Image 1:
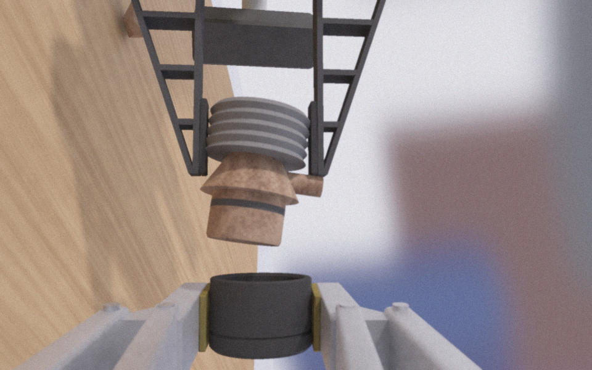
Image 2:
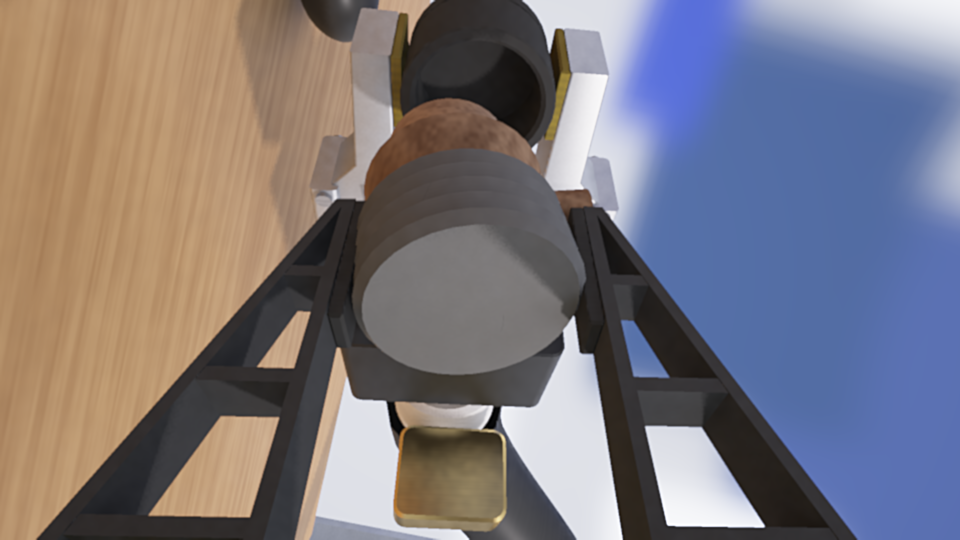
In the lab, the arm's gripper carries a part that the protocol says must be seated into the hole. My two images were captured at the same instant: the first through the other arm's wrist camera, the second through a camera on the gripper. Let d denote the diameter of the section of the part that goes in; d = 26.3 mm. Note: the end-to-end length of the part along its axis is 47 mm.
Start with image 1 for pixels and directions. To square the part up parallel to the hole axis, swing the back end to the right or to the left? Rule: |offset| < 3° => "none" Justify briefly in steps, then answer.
Tip at (243, 241)
30 mm back along its center line: (255, 158)
If it were straight, that would be at (244, 156)
The difference has a component of 11.0 px to the right
At about 2.81 px/mm, that's 11.0 / 2.81 = 3.9 mm
Its back end leans asin(3.9 / 30) = 7° that way, so its tip points to the left
Final answer: left
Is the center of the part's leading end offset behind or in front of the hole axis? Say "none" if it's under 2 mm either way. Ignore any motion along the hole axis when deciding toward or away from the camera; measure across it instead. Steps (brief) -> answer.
Image 1: tip at (243, 241), hole at (261, 276)
Image 2: tip at (447, 152), hole at (477, 105)
Let g be the gap along the axis, d the offset away from image 1's camera, and s the offset to the right in image 1
s ≈ -6.3 mm
In image 1 it looks 11.9 mm out along the axis: 1.0 g + 0.1 d = 11.9
In image 2 it looks 10.0 mm out along the axis: 0.51 g - 0.86 d + 0.03 s = 10.0
Solving: g = 12.4 mm, d = -4.5 mm
Final answer: in front
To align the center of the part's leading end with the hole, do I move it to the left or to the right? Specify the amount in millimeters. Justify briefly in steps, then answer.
Tip at (243, 241), hole at (261, 276)
Gap along the axis ≈ 12.4 mm
Pushed straight in, it lands at (243, 278)
Its miss has a component of 18.0 px to the left
Scale that way ≈ 2.86 px/mm
Offset = 18.0 / 2.86 = 6.3 mm
Final answer: right, 6.3 mm
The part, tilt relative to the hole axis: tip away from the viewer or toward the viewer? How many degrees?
toward, 4°
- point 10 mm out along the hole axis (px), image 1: (261, 248)
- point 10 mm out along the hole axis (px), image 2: (477, 130)
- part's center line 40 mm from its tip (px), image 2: (468, 279)
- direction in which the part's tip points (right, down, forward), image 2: [-0.13, -0.69, 0.72]
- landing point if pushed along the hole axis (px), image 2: (450, 121)
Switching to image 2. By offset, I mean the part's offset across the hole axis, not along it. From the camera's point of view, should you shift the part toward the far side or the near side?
The near side
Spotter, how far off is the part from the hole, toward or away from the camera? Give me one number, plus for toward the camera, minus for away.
-4.6 mm
